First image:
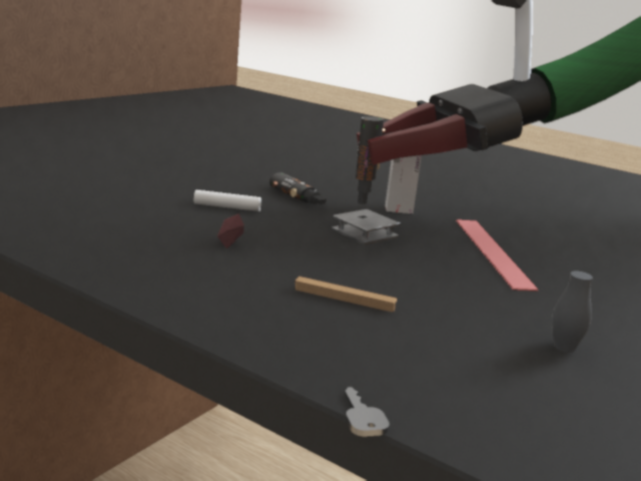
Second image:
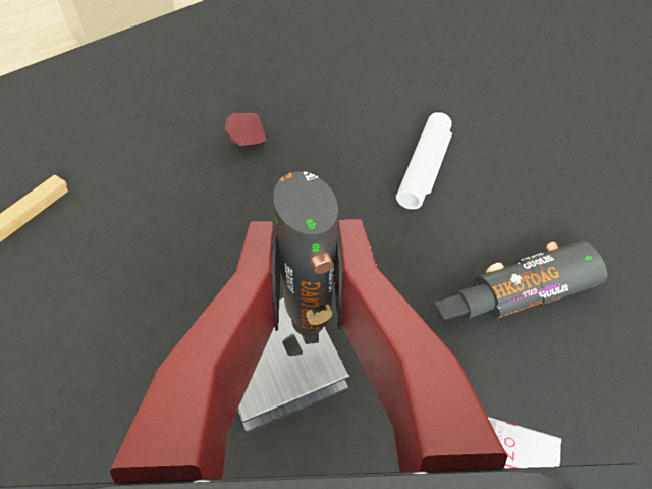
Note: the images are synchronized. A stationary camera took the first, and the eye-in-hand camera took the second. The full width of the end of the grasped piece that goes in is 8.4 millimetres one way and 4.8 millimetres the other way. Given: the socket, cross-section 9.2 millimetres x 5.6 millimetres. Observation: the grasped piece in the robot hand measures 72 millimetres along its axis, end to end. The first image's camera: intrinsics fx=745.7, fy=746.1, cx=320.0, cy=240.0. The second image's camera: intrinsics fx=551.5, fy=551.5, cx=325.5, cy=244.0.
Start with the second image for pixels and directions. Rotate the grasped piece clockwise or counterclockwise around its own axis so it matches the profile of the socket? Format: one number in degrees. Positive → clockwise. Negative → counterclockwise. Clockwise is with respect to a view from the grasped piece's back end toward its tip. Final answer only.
-2
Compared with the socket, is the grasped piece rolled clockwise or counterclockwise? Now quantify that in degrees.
2° clockwise
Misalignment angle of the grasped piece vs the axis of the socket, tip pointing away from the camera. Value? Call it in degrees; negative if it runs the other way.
0
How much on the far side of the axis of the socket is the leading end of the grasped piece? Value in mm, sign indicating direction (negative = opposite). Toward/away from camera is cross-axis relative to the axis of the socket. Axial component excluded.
-1
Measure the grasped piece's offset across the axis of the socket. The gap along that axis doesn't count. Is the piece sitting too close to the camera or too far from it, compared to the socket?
Too close
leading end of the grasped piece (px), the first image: (362, 203)
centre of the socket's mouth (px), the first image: (362, 216)
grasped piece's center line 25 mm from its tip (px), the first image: (366, 174)
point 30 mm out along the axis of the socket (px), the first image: (366, 182)
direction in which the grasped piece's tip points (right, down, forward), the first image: [-0.10, 0.93, 0.34]
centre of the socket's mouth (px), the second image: (291, 345)
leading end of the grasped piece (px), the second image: (308, 335)
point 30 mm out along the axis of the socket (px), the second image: (288, 304)
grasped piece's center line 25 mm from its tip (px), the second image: (307, 299)
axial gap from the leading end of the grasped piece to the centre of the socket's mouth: 10 mm
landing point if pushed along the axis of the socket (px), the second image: (308, 348)
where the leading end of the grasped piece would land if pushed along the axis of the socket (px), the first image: (361, 214)
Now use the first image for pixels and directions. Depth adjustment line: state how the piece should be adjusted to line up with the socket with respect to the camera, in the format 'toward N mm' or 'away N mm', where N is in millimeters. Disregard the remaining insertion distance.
toward 6 mm
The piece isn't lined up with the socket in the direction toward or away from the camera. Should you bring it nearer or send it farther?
Nearer
